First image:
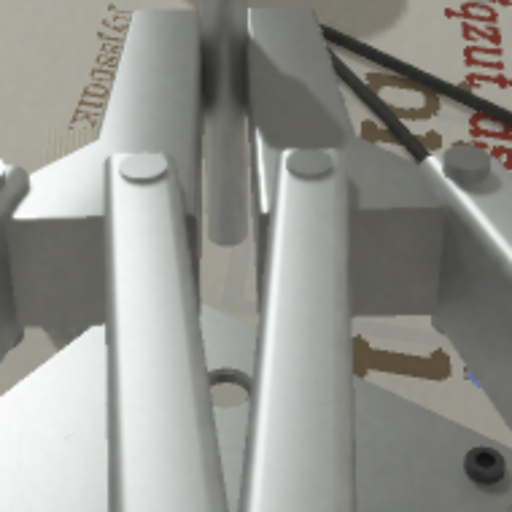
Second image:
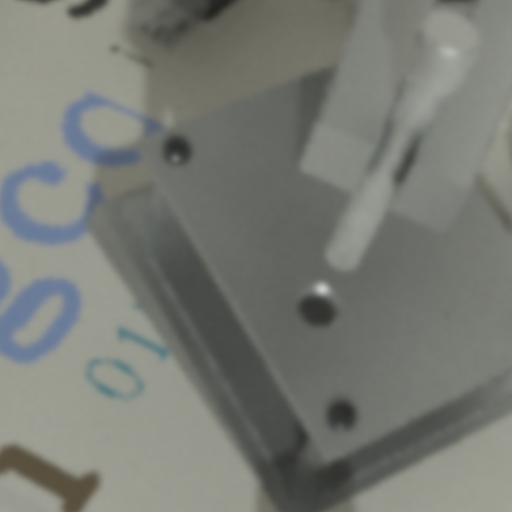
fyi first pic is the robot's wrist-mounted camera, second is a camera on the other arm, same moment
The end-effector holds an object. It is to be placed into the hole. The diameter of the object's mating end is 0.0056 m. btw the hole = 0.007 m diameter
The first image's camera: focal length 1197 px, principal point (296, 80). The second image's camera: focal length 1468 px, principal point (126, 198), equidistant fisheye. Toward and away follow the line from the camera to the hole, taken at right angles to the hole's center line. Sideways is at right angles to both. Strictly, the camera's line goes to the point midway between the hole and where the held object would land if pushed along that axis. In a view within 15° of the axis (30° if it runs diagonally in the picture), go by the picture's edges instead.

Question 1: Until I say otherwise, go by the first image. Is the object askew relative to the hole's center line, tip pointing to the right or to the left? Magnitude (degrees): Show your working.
Tip at (227, 232)
30 mm back along its center line: (223, 52)
If it were straight, that would be at (223, 36)
The difference has a component of 0.2 px to the left
At about 8.04 px/mm, that's 0.2 / 8.04 = 0.0 mm
Its tail end leans asin(0.0 / 30) = 0° that way
Answer: 0°
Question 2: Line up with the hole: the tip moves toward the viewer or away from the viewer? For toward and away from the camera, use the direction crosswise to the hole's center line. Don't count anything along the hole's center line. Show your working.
The first image: tip at (227, 232), hole at (225, 387)
The second image: tip at (342, 255), hole at (319, 306)
Let g be the gap along the axis, d the offset away from the first image's camera, and s the offset to the right in the first image
s ≈ 0.8 mm
In the first image it looks 20.6 mm out along the axis: 0.74 g + 0.67 d = 20.6
In the second image it looks 8.8 mm out along the axis: 0.51 g - 0.86 d - 0.07 s = 8.8
Solving: g = 24.2 mm, d = 4.0 mm
Answer: toward
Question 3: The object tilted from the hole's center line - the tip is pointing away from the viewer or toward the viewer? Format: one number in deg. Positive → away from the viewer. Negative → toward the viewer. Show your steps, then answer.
If it were straight, the object would be seen about 55° from end-on
It's seen about 47° from end-on
Its tail end leans 55 - 47 = 8° toward the viewer, so its tip points away from the viewer
Answer: +8
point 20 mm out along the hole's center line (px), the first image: (222, 275)
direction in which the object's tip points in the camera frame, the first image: [-0.02, 0.82, 0.58]
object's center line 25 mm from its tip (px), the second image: (392, 155)
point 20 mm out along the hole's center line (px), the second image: (348, 250)
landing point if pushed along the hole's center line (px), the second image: (306, 323)
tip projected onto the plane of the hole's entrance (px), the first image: (230, 368)
